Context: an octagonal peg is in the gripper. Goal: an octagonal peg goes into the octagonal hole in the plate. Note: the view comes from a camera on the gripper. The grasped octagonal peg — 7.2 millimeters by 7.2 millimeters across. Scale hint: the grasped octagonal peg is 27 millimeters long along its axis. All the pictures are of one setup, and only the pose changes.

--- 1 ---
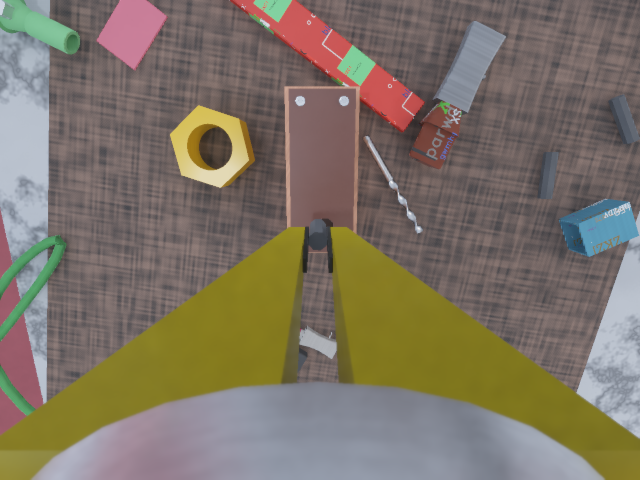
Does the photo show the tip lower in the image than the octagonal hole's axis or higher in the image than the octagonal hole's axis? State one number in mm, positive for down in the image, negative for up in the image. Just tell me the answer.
-2.4
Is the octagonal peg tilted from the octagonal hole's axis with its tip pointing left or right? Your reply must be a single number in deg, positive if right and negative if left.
0.1
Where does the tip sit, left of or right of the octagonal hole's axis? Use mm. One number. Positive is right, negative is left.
-3.6
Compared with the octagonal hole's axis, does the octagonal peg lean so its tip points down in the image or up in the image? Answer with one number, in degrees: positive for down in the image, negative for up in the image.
-2.1

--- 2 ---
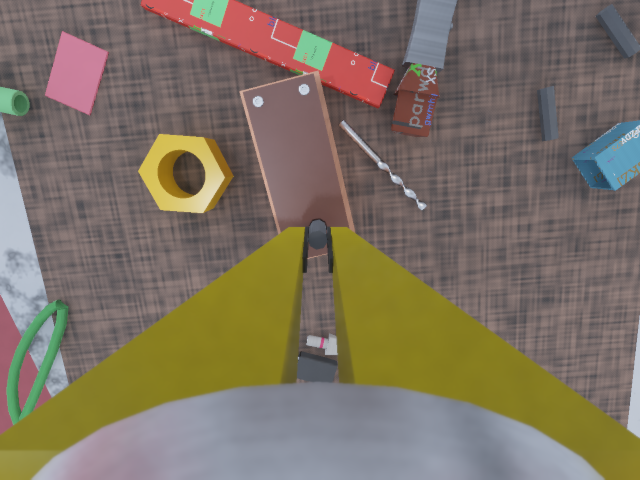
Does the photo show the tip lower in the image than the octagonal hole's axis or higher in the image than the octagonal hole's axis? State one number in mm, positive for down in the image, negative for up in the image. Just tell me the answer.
0.2
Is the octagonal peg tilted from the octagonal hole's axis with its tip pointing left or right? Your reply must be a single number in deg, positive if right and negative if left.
0.0
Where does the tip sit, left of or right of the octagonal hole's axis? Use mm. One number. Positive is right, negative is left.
0.0
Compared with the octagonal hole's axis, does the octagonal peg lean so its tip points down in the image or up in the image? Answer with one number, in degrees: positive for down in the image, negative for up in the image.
0.0

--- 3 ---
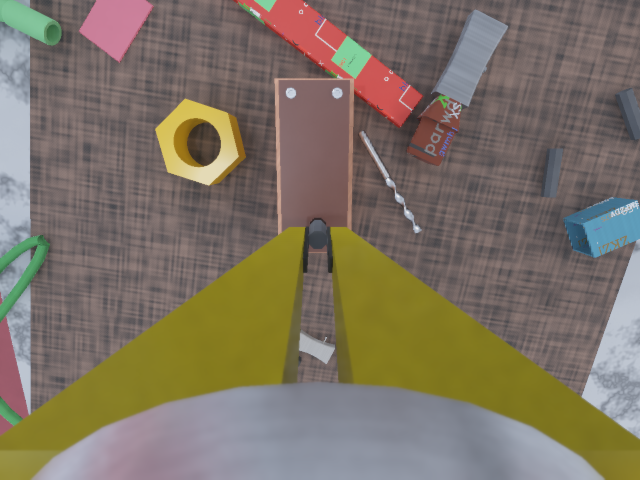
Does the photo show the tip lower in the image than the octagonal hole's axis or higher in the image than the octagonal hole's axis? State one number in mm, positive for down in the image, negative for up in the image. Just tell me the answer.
0.0
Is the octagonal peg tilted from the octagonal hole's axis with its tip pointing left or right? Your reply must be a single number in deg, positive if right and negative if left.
0.0
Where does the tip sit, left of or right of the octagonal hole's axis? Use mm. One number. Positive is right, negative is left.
0.0
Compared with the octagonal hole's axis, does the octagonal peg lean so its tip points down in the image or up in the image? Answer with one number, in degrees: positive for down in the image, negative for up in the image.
0.0

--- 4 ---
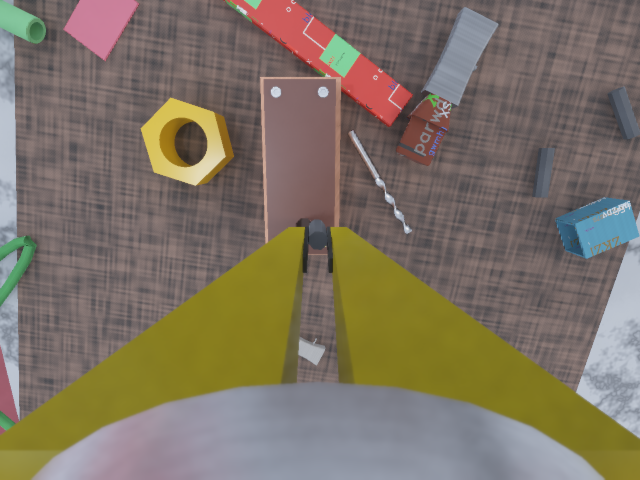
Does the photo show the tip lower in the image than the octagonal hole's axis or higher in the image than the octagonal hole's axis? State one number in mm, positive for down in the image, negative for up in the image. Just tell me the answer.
-0.4
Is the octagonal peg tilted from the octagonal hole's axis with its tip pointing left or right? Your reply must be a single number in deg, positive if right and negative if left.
-1.1
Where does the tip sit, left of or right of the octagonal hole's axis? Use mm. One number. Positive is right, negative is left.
5.9
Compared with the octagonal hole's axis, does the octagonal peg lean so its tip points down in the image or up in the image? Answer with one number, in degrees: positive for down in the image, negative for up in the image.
-0.7

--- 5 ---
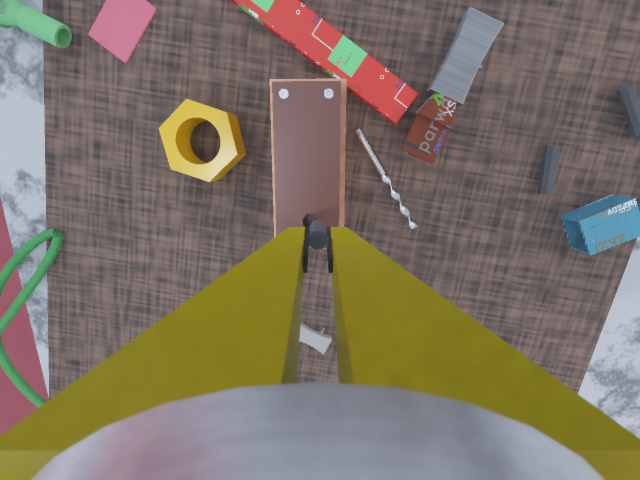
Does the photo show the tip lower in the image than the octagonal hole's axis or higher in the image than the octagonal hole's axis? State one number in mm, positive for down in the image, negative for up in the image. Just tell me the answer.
0.4
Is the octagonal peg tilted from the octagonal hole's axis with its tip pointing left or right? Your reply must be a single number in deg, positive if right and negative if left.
-2.7
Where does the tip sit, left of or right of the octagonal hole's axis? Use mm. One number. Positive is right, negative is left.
4.1
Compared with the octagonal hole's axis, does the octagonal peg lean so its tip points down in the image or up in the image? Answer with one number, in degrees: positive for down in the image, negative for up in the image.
1.4

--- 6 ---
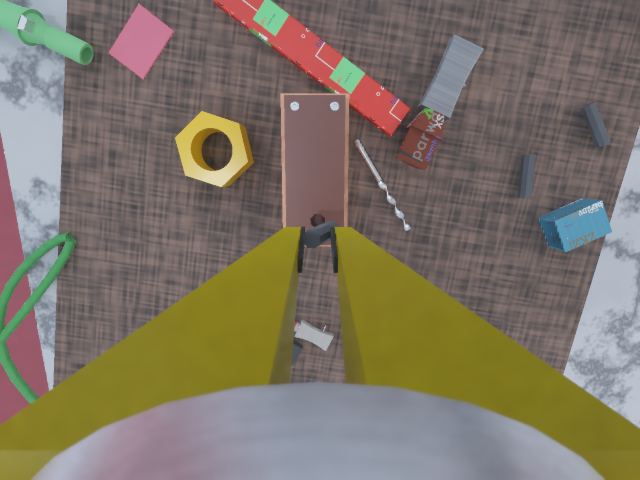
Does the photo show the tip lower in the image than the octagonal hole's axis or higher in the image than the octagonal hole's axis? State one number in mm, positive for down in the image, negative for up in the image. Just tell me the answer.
-0.5
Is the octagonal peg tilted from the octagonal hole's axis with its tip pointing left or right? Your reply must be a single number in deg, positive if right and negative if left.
19.7
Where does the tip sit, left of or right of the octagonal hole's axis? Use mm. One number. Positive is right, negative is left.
6.6
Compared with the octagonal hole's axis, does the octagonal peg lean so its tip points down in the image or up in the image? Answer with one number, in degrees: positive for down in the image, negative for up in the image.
-0.4

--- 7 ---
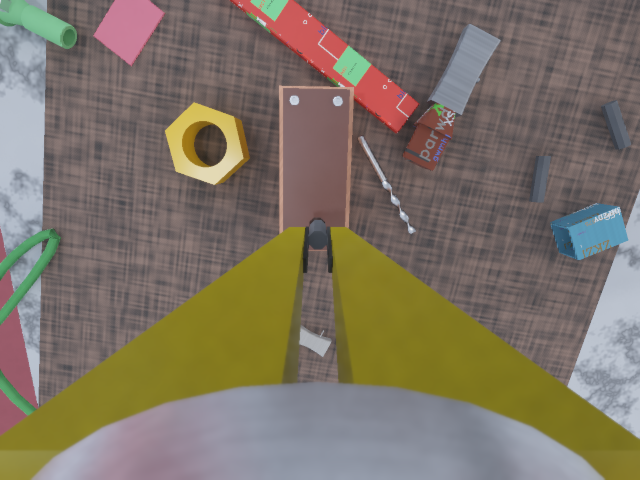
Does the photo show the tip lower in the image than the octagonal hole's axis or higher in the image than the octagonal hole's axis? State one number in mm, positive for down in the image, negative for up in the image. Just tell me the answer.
-1.7
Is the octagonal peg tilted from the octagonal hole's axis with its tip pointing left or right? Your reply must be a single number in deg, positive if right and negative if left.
0.0
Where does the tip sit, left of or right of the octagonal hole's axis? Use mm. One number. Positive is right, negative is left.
0.3
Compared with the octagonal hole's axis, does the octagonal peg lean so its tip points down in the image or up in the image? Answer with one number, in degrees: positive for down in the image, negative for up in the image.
0.0

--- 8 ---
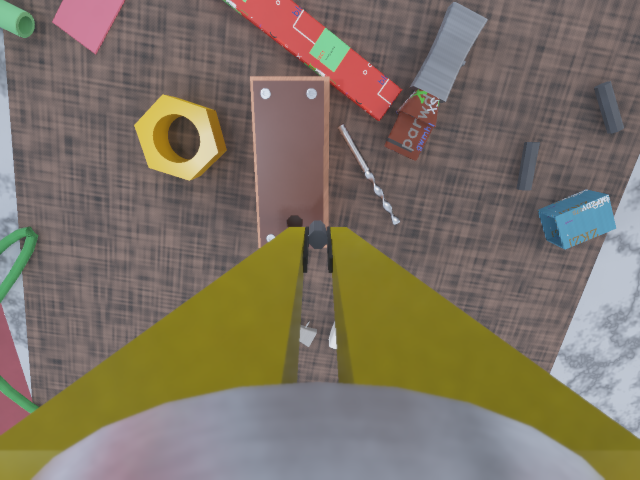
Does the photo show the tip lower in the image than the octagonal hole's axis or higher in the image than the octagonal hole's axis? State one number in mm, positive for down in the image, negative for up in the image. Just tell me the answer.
-0.5
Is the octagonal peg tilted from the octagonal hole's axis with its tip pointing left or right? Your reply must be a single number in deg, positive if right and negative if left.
-0.2
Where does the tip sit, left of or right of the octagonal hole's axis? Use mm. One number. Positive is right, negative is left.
11.1
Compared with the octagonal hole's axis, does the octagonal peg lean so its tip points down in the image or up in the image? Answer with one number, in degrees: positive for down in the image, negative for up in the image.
5.8
